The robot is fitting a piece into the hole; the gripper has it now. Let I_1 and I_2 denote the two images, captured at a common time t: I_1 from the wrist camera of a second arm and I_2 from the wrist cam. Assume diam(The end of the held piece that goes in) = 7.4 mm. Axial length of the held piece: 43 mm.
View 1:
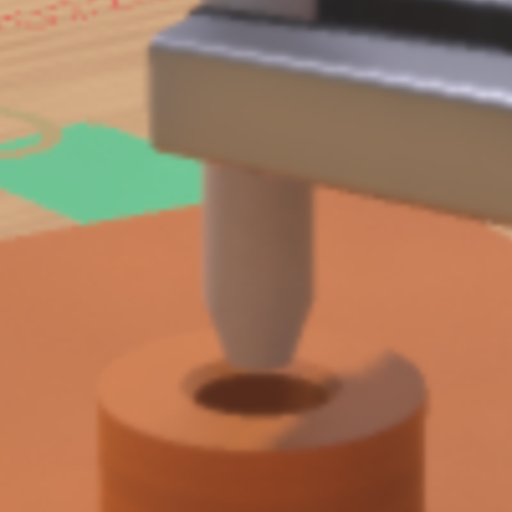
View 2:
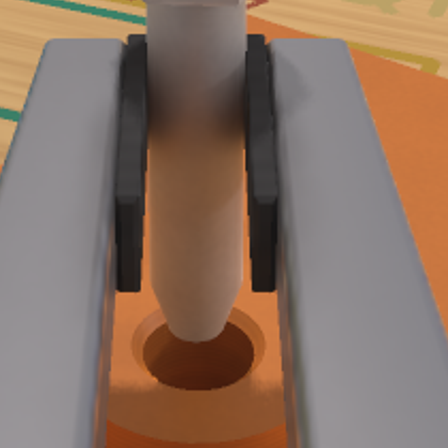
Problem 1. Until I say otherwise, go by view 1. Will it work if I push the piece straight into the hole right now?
Yes. It's lined up and straight, so guide it straight in.
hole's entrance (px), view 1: (260, 385)
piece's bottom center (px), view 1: (259, 358)
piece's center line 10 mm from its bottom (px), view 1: (258, 216)
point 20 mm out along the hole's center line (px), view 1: (260, 99)
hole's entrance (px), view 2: (198, 343)
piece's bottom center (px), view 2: (196, 323)
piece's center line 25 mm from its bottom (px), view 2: (196, 49)
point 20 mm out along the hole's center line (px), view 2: (198, 130)
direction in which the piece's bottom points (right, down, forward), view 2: [0.00, 0.93, 0.36]
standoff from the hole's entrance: 2.0 mm
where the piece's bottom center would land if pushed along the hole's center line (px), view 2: (196, 343)
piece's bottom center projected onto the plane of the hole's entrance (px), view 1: (259, 386)
